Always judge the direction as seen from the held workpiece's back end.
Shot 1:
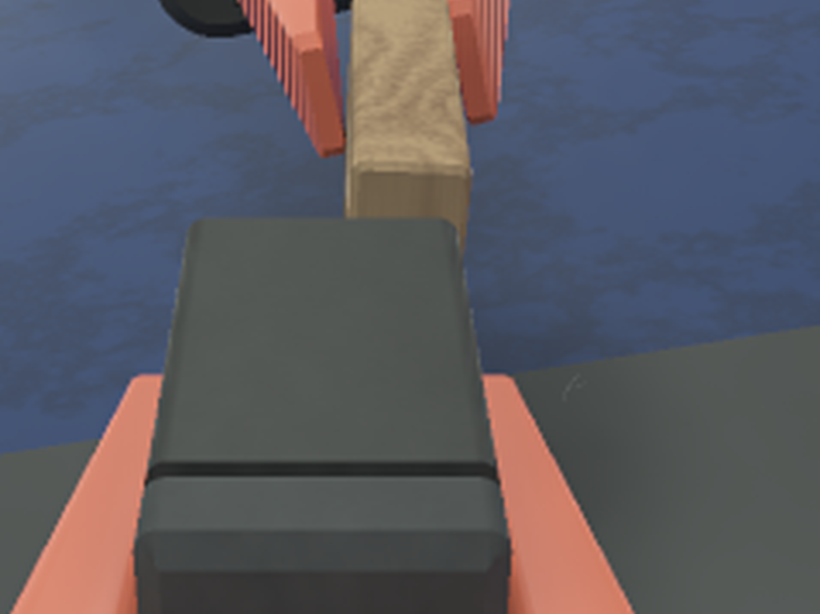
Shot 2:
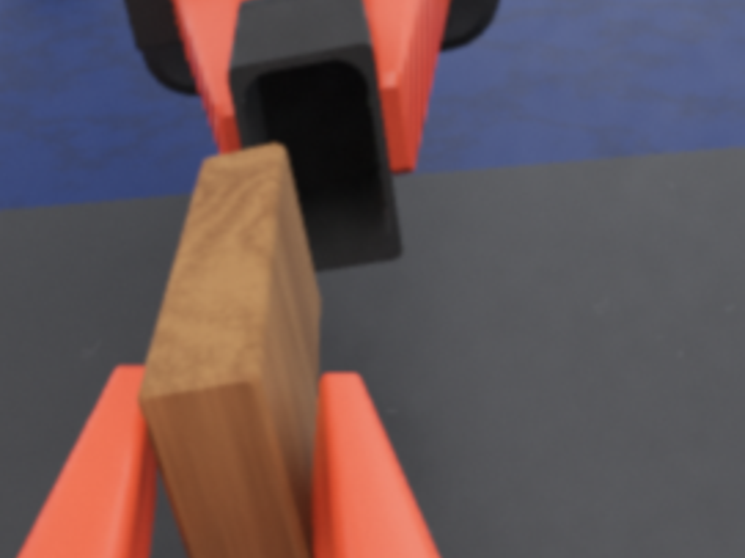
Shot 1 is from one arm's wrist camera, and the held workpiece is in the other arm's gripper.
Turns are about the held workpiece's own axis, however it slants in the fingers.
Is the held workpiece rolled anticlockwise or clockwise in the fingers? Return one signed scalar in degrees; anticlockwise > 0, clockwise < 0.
+15.2
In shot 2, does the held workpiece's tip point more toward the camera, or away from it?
away
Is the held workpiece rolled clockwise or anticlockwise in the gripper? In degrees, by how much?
anticlockwise, 15.2°
